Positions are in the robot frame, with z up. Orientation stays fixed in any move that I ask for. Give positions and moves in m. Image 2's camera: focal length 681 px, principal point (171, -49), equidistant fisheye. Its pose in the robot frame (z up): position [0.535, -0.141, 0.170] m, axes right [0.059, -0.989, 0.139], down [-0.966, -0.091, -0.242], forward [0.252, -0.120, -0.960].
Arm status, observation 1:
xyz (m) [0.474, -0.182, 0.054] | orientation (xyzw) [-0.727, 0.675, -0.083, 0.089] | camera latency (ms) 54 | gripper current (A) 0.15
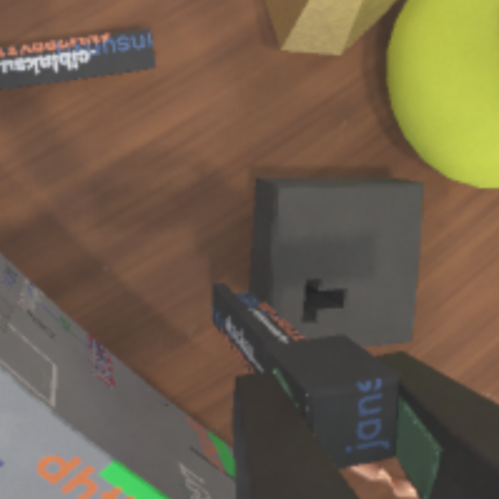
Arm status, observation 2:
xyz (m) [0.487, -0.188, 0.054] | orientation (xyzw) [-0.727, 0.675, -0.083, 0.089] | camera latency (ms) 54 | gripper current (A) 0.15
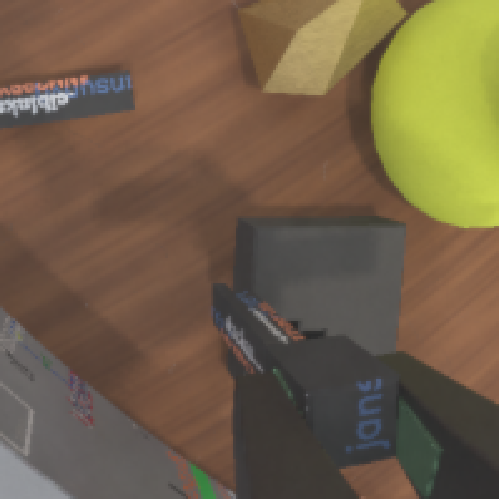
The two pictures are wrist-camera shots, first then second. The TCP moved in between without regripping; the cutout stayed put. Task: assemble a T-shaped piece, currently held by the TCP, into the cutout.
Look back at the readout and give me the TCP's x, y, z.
[0.487, -0.188, 0.054]
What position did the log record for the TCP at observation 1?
[0.474, -0.182, 0.054]
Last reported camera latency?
54 ms
